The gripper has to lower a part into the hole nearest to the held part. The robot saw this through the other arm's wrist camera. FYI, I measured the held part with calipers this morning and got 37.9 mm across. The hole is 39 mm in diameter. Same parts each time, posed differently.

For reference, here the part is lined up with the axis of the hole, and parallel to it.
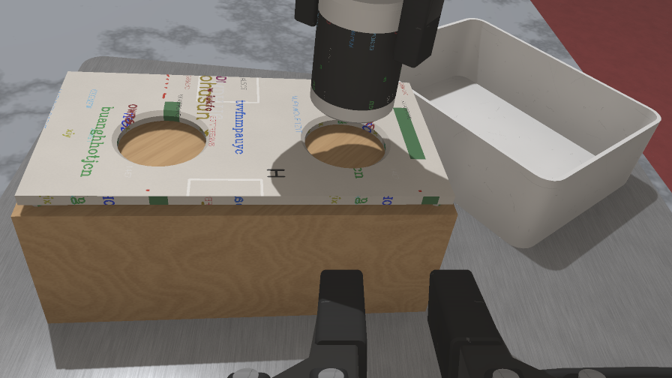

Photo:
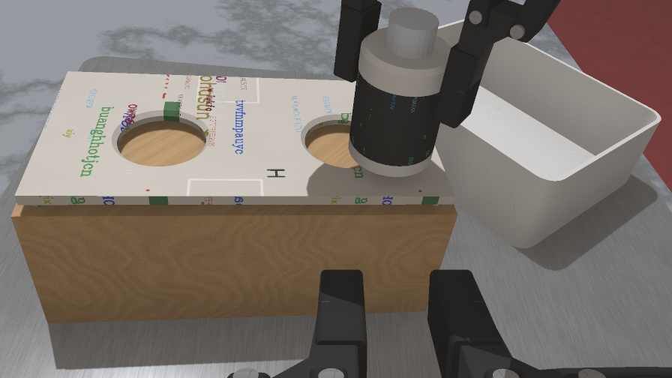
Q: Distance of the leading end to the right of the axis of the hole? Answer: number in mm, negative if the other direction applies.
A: 21
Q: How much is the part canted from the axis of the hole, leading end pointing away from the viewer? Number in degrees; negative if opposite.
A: 2
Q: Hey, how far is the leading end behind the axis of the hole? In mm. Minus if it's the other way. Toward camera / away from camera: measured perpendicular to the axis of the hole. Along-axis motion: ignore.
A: -10
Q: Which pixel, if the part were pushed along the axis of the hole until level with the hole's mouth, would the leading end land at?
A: (387, 160)
